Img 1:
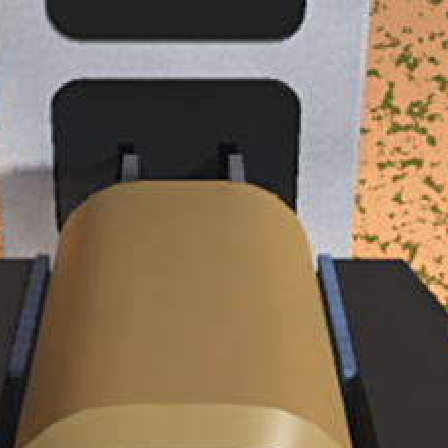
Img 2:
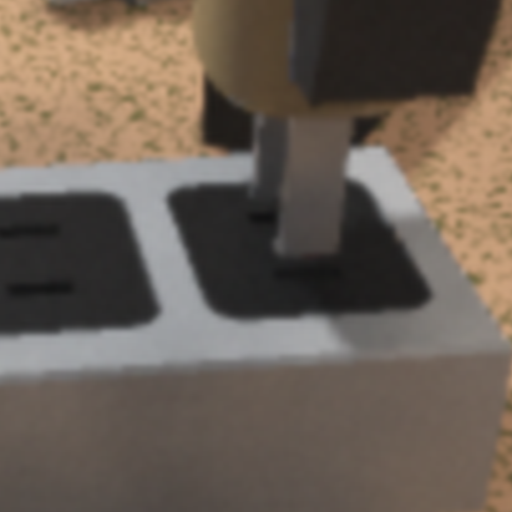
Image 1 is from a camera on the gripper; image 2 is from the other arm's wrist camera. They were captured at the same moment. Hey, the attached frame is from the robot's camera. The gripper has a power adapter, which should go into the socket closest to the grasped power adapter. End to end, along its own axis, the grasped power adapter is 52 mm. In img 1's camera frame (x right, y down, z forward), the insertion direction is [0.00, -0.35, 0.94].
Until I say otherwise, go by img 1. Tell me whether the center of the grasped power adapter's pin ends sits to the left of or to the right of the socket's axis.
right
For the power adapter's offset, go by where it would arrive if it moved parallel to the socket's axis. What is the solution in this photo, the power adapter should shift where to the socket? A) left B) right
A
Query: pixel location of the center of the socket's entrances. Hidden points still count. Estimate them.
(176, 168)
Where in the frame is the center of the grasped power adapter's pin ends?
(183, 176)
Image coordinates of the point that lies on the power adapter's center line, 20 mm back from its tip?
(183, 277)
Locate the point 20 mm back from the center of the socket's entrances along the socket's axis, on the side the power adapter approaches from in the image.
(174, 266)
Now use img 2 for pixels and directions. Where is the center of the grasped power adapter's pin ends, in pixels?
(292, 225)
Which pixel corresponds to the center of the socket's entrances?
(292, 243)
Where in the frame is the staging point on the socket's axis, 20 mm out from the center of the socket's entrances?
(309, 78)
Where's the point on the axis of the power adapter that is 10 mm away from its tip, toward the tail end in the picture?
(300, 144)
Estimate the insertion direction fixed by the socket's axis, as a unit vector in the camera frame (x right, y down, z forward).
[0.02, 0.82, 0.57]
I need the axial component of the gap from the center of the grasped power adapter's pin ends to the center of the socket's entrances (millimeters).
1.8
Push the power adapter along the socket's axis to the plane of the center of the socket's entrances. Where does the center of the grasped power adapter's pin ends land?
(290, 239)
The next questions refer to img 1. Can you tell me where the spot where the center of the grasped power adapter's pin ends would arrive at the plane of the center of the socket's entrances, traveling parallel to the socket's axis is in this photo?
(183, 168)
